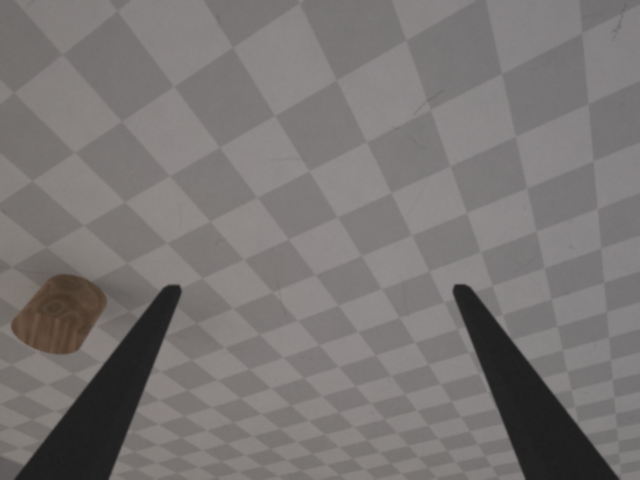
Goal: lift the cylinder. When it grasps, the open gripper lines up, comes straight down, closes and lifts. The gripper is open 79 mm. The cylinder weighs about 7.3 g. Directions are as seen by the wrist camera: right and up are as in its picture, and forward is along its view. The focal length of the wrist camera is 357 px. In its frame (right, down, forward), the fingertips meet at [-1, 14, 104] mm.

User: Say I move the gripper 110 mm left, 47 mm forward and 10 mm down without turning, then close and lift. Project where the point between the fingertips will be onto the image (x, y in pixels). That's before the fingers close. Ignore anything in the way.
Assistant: [57, 297]

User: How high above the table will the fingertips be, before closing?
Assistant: 10 mm

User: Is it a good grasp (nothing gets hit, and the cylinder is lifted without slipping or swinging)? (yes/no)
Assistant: no

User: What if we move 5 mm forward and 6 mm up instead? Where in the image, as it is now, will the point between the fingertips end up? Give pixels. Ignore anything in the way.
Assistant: [317, 267]

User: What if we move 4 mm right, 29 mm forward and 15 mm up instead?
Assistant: [329, 237]

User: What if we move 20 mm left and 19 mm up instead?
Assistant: [248, 222]

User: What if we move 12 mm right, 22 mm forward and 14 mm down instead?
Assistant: [350, 320]

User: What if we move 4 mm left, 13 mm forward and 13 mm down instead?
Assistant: [306, 323]

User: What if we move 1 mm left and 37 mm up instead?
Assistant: [315, 162]

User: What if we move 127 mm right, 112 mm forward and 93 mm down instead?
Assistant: [529, 416]
